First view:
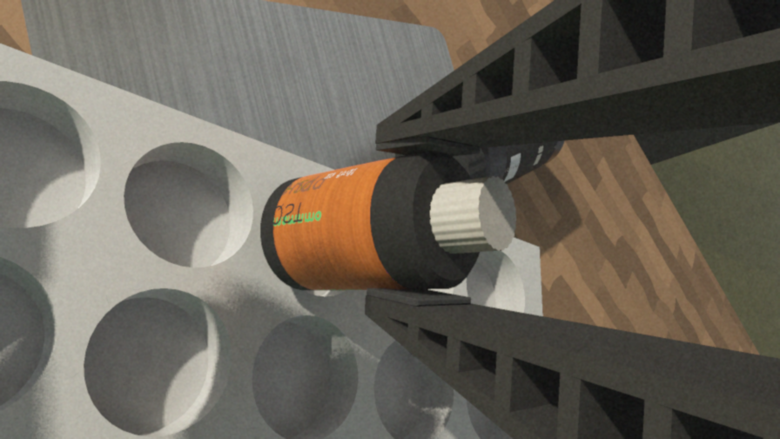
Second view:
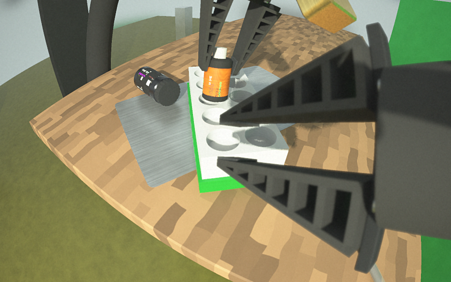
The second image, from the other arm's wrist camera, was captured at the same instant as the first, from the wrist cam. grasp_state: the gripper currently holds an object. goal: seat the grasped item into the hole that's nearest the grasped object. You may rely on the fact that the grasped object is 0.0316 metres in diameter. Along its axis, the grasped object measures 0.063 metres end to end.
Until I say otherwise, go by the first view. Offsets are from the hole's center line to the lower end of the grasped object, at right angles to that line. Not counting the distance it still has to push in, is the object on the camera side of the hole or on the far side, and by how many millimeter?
On the camera side, 9.6 mm.
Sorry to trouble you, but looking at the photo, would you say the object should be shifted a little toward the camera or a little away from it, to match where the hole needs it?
away
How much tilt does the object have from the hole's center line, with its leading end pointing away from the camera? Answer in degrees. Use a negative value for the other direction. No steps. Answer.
-6
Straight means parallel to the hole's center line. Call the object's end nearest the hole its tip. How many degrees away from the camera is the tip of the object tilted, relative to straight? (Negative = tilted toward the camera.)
-6°
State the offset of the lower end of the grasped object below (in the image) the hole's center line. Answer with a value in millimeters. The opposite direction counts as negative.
-3.9
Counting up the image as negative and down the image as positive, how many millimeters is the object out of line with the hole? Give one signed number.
-3.9 mm
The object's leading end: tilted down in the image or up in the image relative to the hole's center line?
Up
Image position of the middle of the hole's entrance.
(321, 240)
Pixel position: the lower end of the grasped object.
(301, 234)
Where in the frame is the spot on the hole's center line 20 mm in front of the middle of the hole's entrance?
(361, 224)
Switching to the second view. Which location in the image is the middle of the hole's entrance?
(211, 98)
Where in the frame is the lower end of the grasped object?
(214, 98)
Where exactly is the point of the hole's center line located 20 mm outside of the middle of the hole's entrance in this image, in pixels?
(211, 84)
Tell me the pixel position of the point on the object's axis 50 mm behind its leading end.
(219, 58)
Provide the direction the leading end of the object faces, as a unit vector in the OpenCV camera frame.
[-0.12, 0.86, 0.50]
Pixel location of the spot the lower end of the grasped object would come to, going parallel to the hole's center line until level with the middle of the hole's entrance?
(214, 102)
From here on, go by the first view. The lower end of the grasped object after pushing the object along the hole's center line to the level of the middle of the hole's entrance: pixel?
(291, 238)
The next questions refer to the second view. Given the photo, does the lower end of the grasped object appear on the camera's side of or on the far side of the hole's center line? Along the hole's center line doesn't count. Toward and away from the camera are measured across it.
Camera's side
